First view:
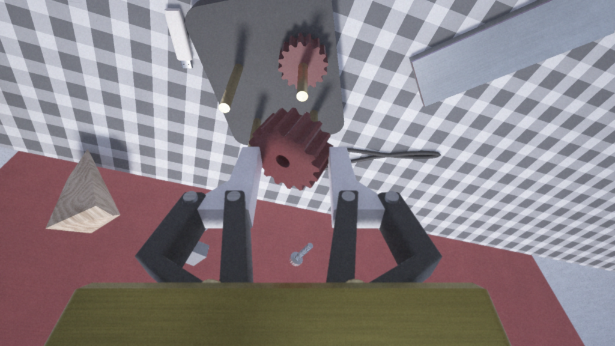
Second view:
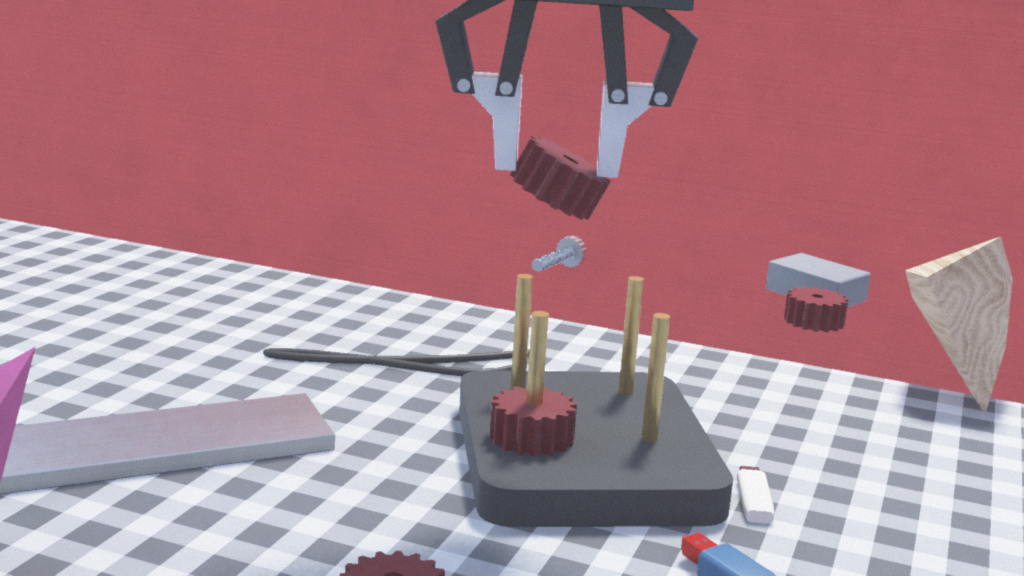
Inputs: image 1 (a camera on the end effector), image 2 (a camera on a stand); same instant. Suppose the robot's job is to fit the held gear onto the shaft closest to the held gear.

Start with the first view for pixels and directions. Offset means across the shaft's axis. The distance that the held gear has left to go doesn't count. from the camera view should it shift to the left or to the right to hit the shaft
to the right
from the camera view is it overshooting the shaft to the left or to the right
to the left
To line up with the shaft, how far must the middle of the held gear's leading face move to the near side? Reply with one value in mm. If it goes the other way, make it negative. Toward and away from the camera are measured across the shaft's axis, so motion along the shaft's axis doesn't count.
-6
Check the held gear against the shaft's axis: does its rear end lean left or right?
Left
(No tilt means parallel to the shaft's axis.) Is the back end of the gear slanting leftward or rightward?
It slants leftward.
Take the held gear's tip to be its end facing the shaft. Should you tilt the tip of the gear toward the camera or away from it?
away
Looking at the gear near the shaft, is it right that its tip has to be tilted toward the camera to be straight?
No
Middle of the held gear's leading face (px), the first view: (299, 139)
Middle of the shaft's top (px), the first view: (302, 96)
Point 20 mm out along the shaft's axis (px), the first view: (301, 116)
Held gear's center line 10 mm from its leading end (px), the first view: (288, 153)
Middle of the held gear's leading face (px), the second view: (549, 195)
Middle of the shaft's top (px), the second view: (540, 313)
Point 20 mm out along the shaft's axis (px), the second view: (543, 263)
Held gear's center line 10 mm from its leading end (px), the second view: (563, 172)
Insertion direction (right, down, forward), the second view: [-0.06, 0.95, 0.31]
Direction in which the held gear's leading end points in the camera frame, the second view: [-0.48, 0.83, 0.28]
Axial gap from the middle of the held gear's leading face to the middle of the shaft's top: 48 mm
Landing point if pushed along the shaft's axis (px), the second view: (541, 319)
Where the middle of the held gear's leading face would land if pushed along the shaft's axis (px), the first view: (301, 86)
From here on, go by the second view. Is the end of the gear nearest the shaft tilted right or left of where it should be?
left
